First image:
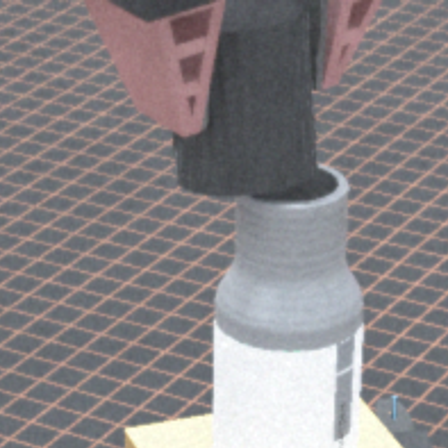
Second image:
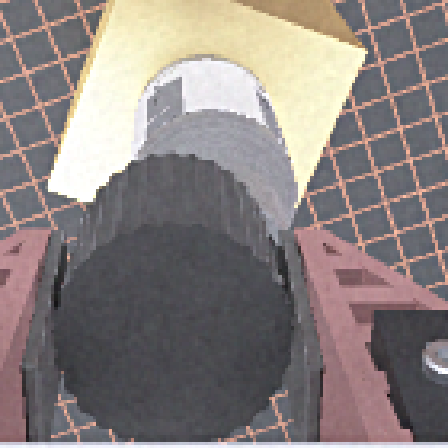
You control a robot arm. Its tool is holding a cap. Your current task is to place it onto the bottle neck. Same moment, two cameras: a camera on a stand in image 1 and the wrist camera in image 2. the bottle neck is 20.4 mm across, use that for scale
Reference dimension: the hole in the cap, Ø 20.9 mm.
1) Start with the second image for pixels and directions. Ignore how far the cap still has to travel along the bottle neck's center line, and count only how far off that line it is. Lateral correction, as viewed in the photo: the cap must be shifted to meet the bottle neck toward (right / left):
Right
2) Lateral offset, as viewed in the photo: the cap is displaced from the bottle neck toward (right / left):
Left
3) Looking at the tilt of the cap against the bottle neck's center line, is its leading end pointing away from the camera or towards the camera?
away
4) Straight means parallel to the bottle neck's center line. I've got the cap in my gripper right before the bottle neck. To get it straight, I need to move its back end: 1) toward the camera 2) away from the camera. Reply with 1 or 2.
2
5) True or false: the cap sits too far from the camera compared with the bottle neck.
False
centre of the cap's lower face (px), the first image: (247, 173)
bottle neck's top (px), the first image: (292, 182)
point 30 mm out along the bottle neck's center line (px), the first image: (296, 24)
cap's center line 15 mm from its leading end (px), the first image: (240, 92)
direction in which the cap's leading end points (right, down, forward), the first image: [0.10, 0.88, 0.46]
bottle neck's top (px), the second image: (221, 267)
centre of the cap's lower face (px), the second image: (172, 243)
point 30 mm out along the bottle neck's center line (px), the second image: (237, 399)
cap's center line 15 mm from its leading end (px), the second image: (172, 285)
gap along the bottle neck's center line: 2.2 mm
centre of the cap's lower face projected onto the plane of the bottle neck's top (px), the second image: (172, 236)
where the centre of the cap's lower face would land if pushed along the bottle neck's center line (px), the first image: (246, 184)
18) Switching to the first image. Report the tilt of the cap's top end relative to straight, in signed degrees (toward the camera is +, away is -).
-5°
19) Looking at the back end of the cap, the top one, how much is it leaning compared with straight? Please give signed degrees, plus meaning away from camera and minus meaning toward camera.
+5°
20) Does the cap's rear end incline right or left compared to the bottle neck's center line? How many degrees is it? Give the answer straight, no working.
5° left
